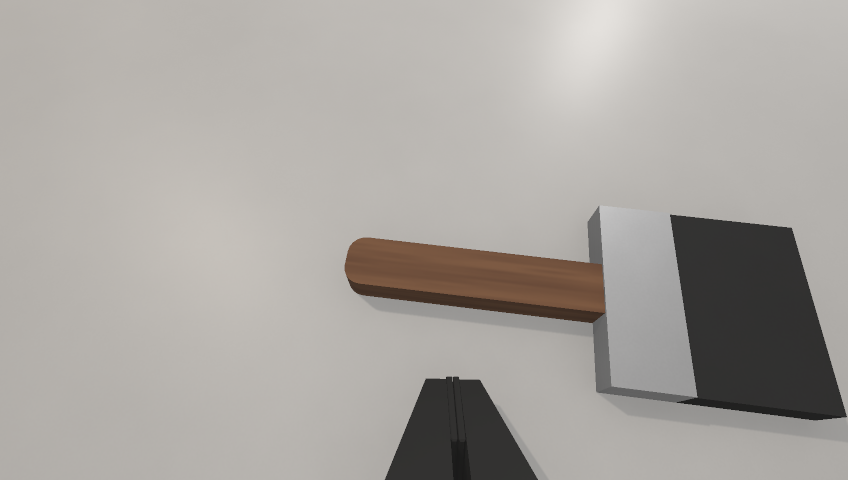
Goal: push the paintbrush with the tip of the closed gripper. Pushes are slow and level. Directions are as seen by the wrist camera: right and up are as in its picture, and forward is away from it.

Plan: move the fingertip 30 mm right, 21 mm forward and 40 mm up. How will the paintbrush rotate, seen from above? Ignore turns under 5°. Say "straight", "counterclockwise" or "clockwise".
clockwise
